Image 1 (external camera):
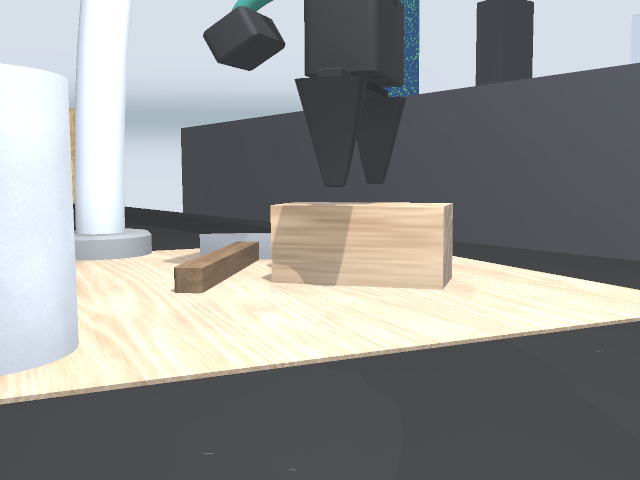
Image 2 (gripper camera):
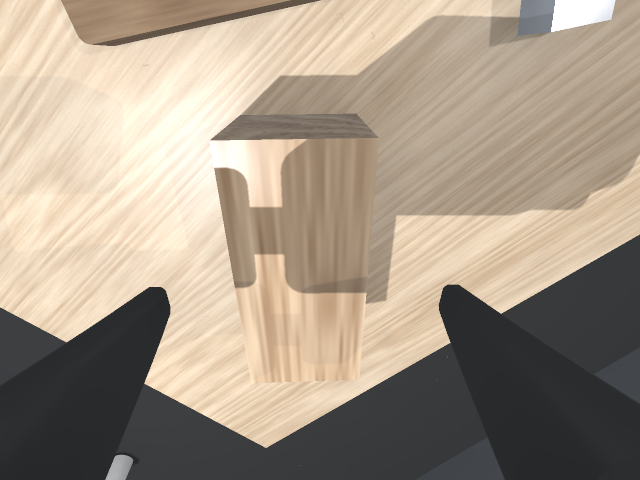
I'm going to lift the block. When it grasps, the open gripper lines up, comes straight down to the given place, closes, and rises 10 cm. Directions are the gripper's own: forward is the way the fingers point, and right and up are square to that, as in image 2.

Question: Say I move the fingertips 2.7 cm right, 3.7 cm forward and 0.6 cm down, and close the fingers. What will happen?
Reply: A finger hits the block on the way in.

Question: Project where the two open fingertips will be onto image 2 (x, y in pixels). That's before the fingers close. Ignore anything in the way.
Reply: (261, 257) and (465, 256)

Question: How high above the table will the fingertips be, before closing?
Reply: 2.7 cm
